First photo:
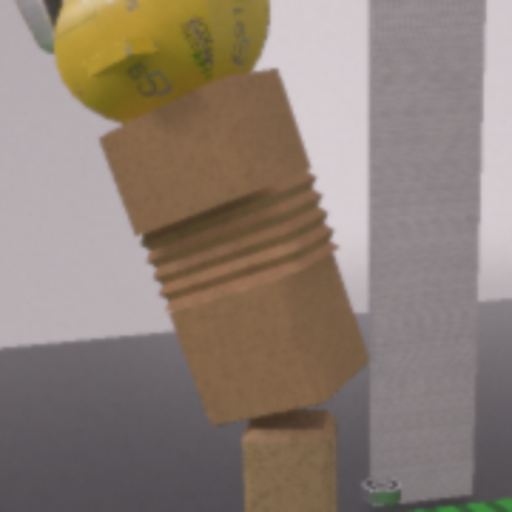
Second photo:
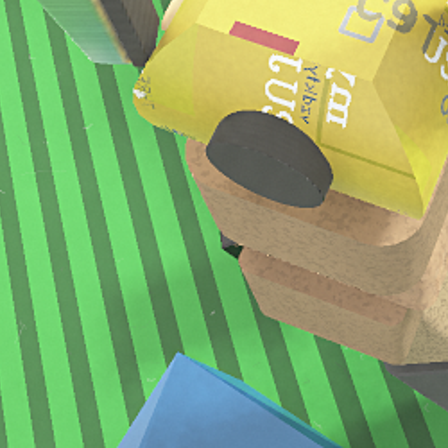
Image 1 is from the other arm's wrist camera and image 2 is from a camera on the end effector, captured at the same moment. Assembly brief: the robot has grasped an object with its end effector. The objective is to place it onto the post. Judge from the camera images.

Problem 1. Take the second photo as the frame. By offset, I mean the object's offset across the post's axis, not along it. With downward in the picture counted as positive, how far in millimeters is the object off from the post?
+1.9 mm

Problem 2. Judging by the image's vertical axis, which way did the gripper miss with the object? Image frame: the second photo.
Down

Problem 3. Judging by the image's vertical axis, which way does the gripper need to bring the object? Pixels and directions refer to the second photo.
Up

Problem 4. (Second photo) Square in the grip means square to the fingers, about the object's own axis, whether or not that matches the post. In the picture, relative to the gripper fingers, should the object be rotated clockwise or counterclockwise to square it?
It should be rotated counterclockwise.

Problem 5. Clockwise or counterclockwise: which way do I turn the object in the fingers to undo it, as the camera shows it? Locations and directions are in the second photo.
counterclockwise

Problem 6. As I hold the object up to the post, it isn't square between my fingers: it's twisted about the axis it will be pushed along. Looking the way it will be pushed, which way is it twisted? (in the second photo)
Clockwise

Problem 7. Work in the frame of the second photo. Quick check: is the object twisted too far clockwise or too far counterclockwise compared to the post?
clockwise

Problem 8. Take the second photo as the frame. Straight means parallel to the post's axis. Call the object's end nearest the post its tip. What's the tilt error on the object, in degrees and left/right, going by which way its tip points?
18° left

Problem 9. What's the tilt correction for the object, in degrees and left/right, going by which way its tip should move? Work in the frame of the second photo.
18° right
